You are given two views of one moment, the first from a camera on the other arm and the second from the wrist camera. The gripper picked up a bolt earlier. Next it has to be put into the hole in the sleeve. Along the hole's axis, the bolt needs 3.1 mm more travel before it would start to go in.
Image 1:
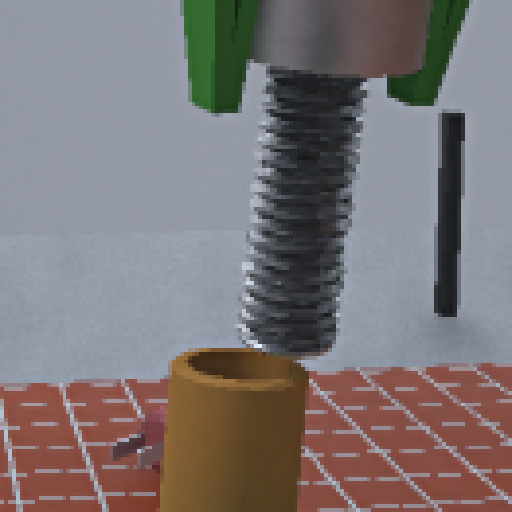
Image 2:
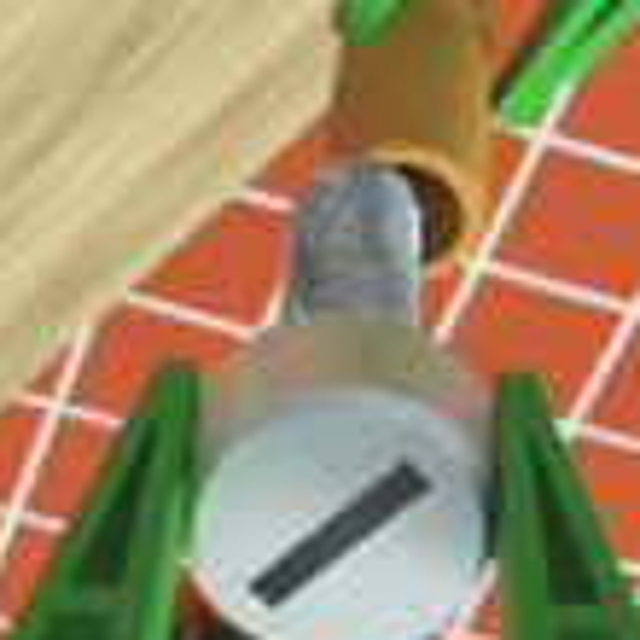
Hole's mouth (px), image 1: [240, 364]
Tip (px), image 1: [285, 338]
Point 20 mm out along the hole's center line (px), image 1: [257, 161]
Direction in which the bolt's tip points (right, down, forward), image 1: [-0.11, 0.96, 0.24]
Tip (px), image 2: [353, 211]
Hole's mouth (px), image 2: [398, 216]
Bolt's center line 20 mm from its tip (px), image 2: [346, 364]
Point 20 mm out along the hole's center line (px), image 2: [378, 399]
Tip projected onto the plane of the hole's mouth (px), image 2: [356, 187]
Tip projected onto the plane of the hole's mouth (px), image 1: [282, 369]
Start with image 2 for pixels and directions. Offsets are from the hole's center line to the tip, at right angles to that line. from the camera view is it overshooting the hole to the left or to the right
to the left
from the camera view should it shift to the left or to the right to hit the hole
to the right
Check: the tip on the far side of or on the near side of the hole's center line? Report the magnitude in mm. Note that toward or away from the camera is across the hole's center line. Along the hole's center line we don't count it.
2 mm to the near side
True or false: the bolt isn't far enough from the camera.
True
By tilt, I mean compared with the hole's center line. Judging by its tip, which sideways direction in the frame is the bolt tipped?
Left
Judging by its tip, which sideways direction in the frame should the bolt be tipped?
Right
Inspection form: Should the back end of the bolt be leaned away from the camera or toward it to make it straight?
The back end should be leaned 9° away from the camera.
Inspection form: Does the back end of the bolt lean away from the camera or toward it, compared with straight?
The back end leans 9° toward the camera.
